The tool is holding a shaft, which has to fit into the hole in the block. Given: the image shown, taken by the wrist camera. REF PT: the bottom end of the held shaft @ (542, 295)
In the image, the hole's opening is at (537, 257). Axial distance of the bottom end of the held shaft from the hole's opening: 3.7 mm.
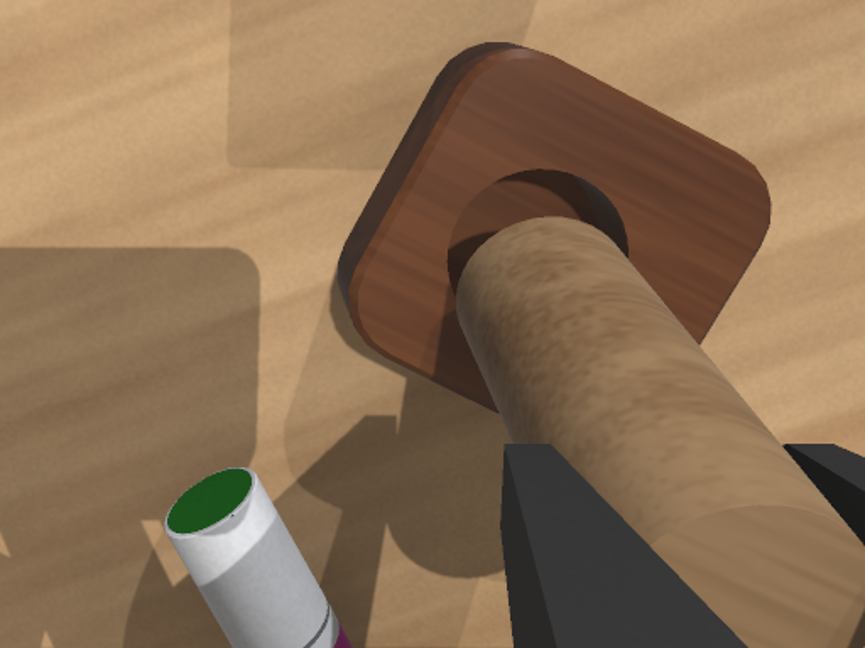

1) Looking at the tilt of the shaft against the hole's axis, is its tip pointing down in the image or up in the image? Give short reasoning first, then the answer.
Tip at (542, 295)
50 mm back along its center line: (739, 613)
If it were straight, that would be at (754, 506)
The difference has a component of 113.8 px down in the image
At about 12.12 px/mm, that's 113.8 / 12.12 = 9.4 mm
Its rear end leans asin(9.4 / 50) = 11° that way, so its tip points up in the image
Answer: Up
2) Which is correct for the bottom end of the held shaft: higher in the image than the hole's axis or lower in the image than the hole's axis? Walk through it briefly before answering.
Tip at (542, 295), hole at (537, 257)
Gap along the axis ≈ 3.7 mm
Pushed straight in, it lands at (533, 286)
Its miss has a component of 28.4 px down in the image
Scale that way ≈ 7.7 px/mm
Offset = 28.4 / 7.7 = 3.7 mm
Answer: Lower
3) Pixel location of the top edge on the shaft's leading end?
(552, 216)
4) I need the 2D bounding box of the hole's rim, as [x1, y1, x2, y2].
[448, 169, 627, 343]
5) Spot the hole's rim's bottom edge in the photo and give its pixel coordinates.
(533, 344)
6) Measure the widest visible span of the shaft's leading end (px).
177 px
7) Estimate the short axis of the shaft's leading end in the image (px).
149 px
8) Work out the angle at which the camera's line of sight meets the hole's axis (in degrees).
24°
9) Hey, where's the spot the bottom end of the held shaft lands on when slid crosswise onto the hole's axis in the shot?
(547, 266)
